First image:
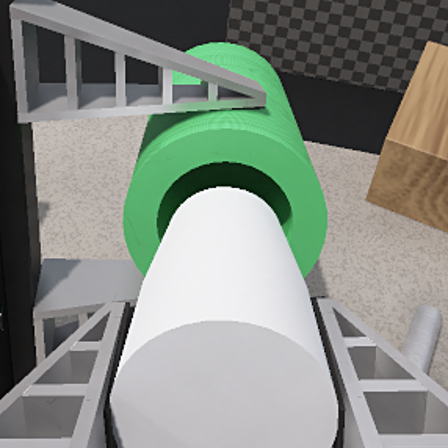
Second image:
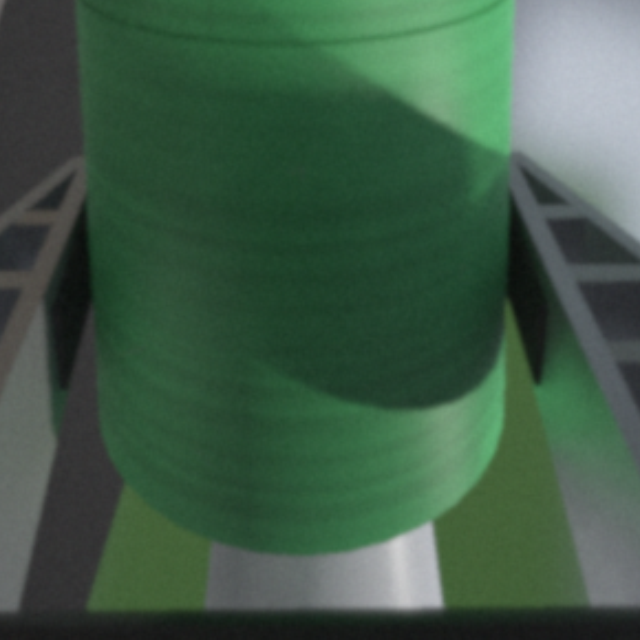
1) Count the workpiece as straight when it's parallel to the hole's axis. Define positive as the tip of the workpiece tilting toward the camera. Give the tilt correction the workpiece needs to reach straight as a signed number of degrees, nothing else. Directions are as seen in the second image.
1.5
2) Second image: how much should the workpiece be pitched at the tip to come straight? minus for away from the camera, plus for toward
+1.5°
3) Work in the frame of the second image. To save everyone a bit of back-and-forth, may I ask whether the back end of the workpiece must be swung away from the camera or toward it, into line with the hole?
Away
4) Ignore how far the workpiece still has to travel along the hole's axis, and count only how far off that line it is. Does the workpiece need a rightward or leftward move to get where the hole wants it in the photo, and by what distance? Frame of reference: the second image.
Leftward, 2.1 mm
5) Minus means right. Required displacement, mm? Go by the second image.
2.1 mm
